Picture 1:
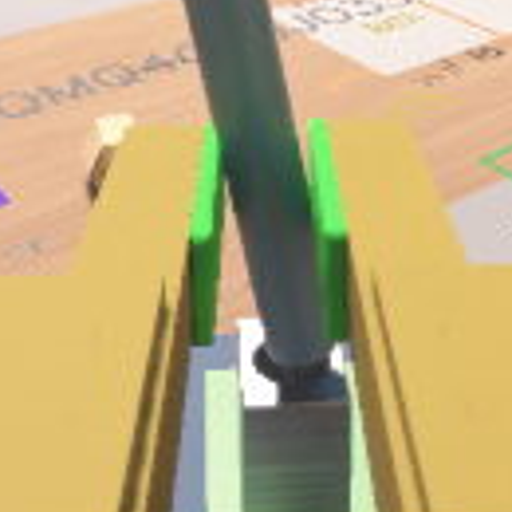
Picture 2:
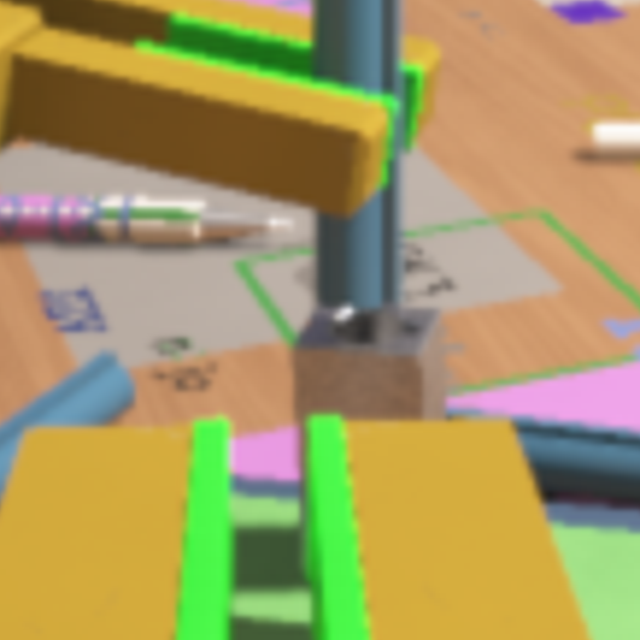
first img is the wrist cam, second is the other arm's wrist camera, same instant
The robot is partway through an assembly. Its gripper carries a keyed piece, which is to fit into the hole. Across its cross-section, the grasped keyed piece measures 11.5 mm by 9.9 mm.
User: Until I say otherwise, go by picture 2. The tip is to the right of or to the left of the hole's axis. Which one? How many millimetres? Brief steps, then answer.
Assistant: Tip at (351,300), hole at (367,326)
Gap along the axis ≈ 4.2 mm
Pushed straight in, it lands at (352,329)
Its miss has a component of 15.4 px to the left
Scale that way ≈ 7.49 px/mm
Offset = 15.4 / 7.49 = 2.1 mm
=> 2.1 mm left

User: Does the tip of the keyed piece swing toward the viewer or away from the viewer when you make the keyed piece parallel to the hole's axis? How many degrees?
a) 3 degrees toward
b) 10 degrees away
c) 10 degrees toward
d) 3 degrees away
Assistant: b

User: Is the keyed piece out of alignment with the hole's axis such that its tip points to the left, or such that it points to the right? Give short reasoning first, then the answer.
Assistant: Tip at (351,300)
30 mm back along its center line: (350,74)
If it were straight, that would be at (340,84)
The difference has a component of 10.2 px to the right
At about 7.72 px/mm, that's 10.2 / 7.72 = 1.3 mm
Its rear end leans asin(1.3 / 30) = 2° that way, so its tip points to the left
=> left

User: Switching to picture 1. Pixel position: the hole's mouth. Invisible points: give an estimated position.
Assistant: (291,357)

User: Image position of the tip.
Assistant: (302,340)

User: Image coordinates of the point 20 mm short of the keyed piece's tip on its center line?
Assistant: (274,213)

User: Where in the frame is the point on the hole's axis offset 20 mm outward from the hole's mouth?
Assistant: (291,230)

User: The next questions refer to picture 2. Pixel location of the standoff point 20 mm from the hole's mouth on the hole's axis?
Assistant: (361,185)

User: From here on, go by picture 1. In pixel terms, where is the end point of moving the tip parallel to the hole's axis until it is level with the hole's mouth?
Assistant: (302,366)

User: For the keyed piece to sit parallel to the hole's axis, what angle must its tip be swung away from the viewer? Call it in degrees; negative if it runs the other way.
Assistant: -1
